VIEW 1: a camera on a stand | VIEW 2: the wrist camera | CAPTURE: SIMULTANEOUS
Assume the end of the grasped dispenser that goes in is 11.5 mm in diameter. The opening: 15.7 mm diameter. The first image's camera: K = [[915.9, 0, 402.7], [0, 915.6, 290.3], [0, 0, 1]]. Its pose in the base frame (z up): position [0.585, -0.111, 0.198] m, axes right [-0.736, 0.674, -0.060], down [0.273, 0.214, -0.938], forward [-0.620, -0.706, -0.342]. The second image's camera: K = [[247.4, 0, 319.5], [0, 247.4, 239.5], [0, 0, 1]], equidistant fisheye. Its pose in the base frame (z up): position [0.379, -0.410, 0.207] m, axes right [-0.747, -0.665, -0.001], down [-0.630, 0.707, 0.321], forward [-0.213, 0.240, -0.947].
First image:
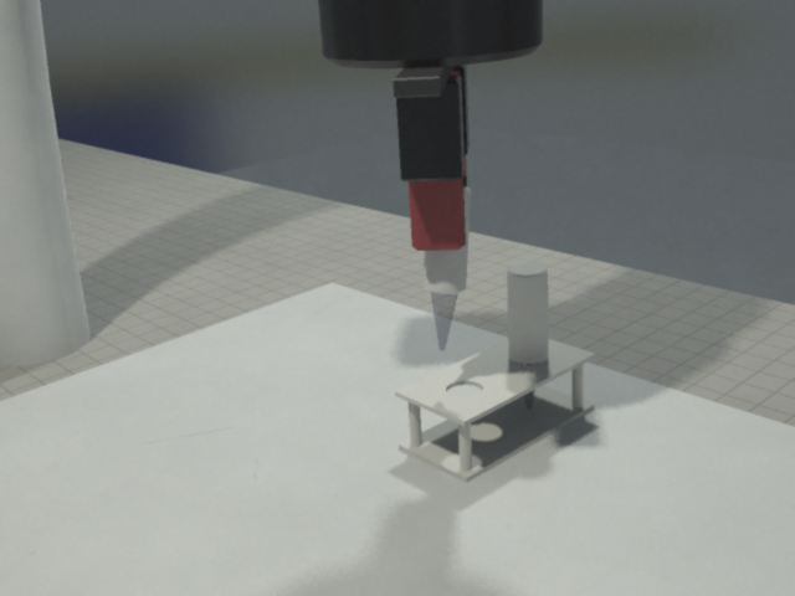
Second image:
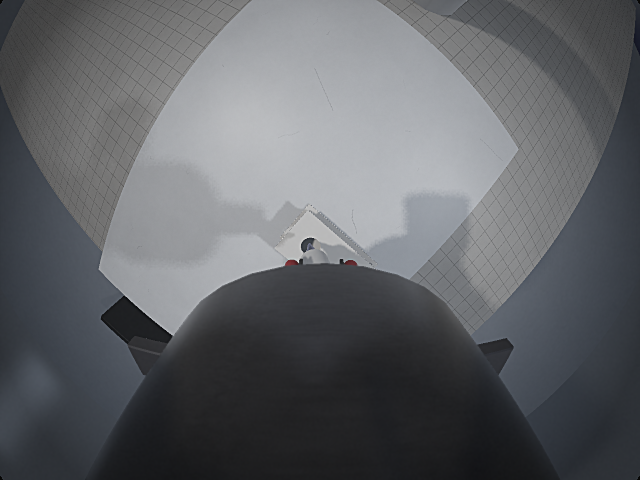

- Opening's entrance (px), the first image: x=464, y=388
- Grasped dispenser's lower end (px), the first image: x=442, y=349
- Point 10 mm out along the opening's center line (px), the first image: x=463, y=367
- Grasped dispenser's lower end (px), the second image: x=309, y=244
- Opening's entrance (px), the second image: x=310, y=247
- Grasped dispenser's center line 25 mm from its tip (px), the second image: x=313, y=261
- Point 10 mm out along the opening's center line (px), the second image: x=310, y=251
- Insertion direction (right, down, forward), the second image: [0.00, -0.32, 0.95]
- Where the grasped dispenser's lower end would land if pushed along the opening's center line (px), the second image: x=310, y=236
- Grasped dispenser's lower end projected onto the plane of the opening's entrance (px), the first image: x=444, y=389

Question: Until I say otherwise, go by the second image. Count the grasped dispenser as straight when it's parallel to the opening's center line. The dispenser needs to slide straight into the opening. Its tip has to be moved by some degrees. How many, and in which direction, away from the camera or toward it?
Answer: 3.4 degrees, away from the camera.

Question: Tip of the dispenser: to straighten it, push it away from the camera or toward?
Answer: Away

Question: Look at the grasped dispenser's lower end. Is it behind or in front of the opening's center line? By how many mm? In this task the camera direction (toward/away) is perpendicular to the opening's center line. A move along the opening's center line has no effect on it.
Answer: In front, 8.5 mm

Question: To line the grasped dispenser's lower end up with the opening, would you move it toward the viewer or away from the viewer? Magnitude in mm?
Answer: Away, 8.5 mm

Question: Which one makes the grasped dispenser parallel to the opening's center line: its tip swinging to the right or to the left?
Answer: Right

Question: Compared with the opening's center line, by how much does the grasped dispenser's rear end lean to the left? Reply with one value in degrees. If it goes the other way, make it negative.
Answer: -8.6
